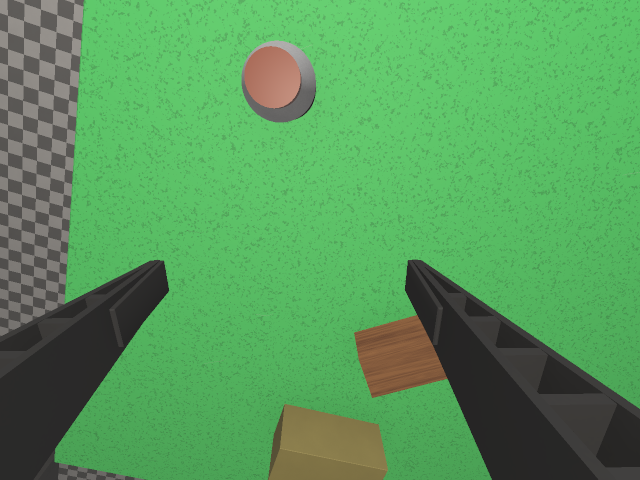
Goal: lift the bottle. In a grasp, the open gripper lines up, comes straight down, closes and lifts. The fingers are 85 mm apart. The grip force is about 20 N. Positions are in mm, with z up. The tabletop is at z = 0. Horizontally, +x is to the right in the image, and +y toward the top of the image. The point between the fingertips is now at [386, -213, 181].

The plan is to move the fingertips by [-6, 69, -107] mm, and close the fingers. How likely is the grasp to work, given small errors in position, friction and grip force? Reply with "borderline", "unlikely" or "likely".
likely

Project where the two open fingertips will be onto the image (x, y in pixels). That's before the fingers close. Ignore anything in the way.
[214, 85] and [360, 85]
